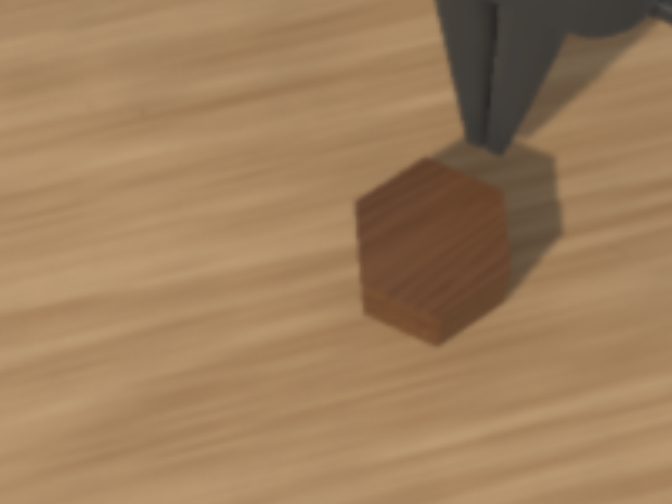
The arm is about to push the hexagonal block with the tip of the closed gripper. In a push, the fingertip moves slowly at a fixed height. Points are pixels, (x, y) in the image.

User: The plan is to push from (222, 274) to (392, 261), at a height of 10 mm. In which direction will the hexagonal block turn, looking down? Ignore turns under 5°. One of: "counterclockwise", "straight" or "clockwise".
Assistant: straight
